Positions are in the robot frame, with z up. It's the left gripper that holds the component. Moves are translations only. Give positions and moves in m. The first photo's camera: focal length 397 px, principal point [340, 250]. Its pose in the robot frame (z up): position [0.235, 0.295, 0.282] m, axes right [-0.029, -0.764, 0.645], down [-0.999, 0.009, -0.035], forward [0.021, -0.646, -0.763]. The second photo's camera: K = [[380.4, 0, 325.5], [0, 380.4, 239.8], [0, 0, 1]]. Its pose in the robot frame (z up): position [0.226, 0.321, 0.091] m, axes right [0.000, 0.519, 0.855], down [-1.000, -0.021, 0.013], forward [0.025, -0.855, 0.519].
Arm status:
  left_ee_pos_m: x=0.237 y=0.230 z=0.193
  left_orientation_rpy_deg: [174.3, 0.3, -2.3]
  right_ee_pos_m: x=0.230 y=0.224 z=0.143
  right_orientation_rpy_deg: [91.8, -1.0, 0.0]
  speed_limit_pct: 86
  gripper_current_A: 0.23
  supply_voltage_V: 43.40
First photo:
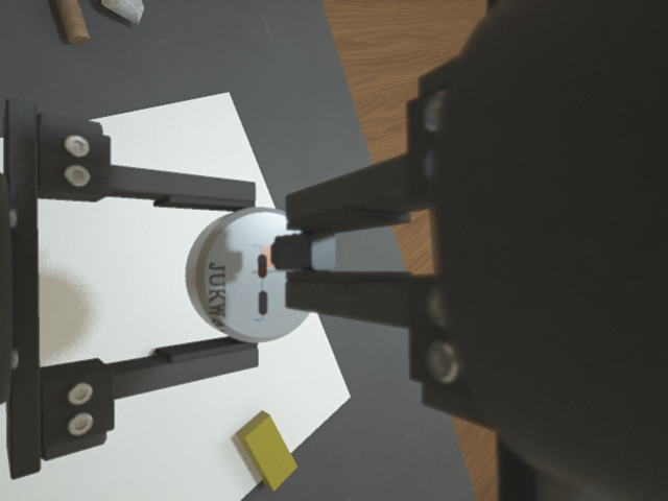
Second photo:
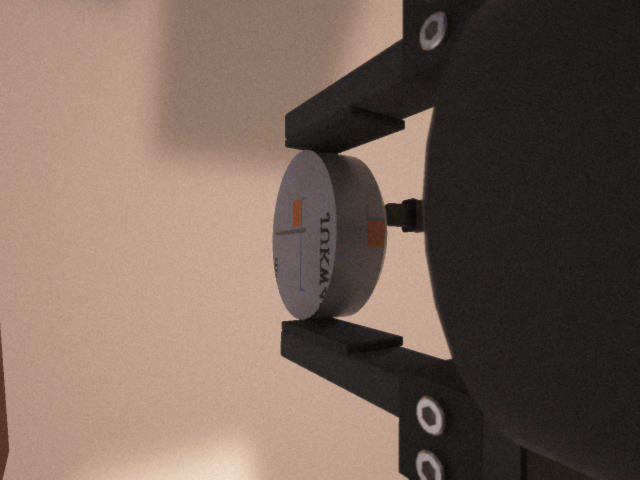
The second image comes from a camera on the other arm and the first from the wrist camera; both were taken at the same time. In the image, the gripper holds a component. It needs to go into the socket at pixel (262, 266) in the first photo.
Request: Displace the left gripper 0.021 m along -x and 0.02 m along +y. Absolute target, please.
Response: x=0.216 y=0.250 z=0.193

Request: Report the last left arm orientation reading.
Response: [174.3, 0.3, -2.3]

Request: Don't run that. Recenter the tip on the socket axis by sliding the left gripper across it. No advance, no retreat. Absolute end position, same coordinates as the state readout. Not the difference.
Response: x=0.233 y=0.228 z=0.193
